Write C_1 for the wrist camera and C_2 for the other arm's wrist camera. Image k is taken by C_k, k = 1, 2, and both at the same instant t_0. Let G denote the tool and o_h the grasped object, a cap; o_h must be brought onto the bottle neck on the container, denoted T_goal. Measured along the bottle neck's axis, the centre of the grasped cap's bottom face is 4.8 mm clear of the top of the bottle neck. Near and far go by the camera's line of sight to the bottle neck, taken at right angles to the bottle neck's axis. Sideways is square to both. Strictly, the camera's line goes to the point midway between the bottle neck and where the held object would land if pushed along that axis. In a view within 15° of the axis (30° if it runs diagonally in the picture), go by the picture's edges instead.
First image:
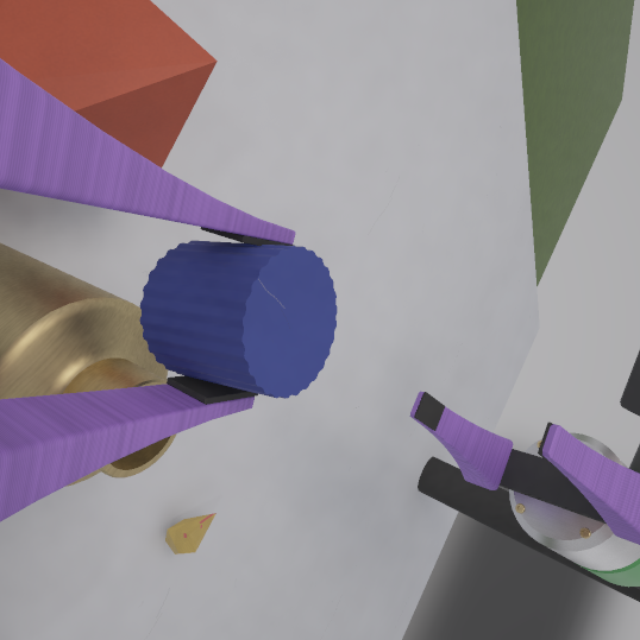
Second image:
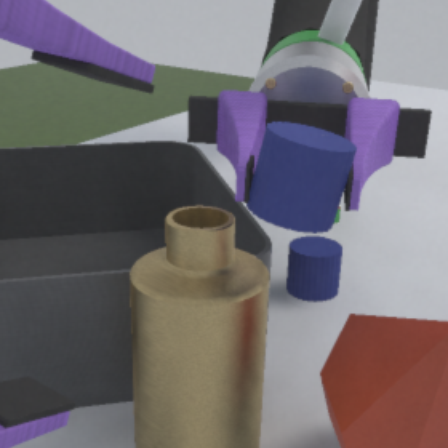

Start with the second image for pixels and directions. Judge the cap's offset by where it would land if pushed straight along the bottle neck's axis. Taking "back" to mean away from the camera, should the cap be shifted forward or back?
back
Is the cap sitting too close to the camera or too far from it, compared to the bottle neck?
Too close
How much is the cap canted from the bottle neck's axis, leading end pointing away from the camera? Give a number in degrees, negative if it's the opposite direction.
-1
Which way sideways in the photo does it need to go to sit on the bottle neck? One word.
left
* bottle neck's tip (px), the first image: x=143, y=429
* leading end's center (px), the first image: x=196, y=308
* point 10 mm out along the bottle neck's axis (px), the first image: x=171, y=447
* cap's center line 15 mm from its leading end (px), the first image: x=245, y=315
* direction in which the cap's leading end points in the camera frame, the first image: [-0.84, -0.12, 0.54]
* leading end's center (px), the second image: x=289, y=214
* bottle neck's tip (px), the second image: x=200, y=217
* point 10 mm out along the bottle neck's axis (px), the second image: x=201, y=191
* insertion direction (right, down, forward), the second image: [-0.01, 0.91, 0.41]
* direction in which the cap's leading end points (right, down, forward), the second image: [-0.21, 0.89, 0.40]
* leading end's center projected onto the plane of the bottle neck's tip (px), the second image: x=288, y=227
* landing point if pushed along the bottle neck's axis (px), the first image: x=182, y=302
